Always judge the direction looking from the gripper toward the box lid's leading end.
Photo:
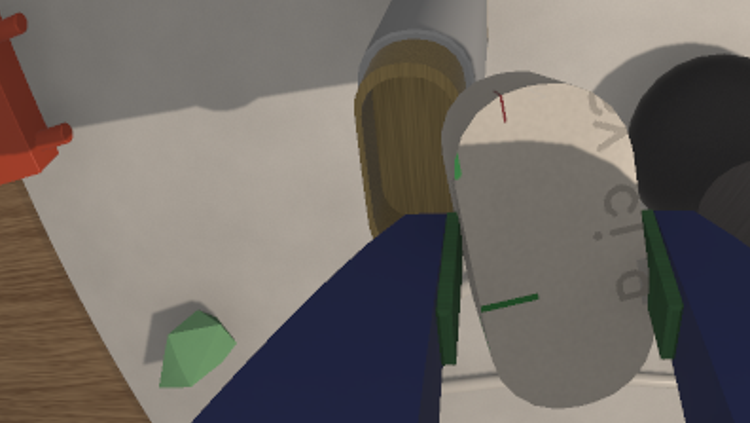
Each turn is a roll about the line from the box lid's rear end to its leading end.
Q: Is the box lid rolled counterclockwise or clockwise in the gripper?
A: Counterclockwise

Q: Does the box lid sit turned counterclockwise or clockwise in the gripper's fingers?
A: Counterclockwise
